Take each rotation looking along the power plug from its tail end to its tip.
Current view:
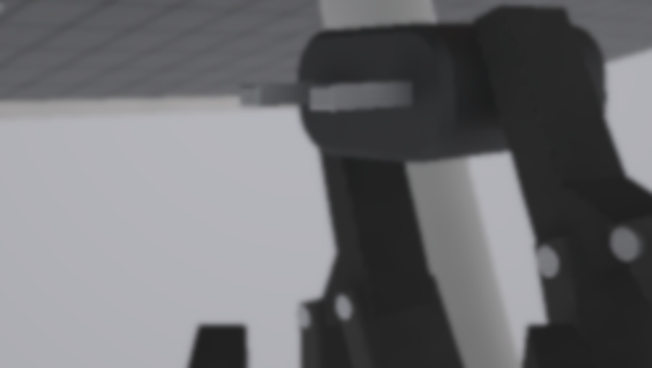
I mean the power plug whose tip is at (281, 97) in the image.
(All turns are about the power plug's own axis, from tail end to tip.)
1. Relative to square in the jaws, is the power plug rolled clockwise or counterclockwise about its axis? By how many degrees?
18 degrees counterclockwise

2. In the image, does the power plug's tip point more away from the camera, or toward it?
Toward
